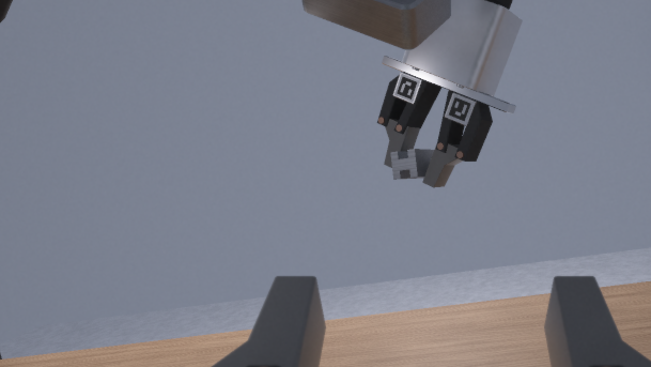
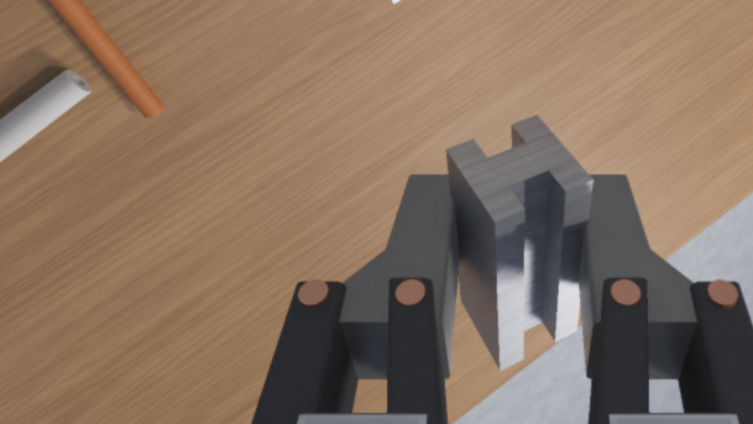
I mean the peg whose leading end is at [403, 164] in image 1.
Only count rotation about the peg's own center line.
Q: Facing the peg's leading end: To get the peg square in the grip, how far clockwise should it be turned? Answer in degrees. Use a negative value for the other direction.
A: +29

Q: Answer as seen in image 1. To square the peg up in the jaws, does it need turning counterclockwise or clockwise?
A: clockwise
